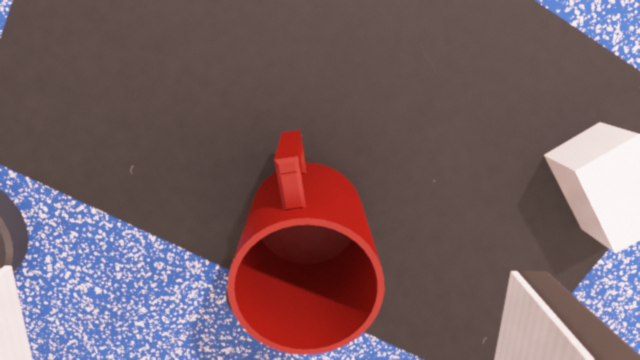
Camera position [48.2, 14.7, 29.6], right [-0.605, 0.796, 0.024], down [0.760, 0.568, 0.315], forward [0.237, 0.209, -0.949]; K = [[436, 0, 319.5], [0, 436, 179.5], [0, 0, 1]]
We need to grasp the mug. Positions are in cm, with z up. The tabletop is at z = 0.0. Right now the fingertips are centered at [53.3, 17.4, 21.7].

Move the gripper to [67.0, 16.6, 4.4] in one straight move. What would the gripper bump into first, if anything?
The mug
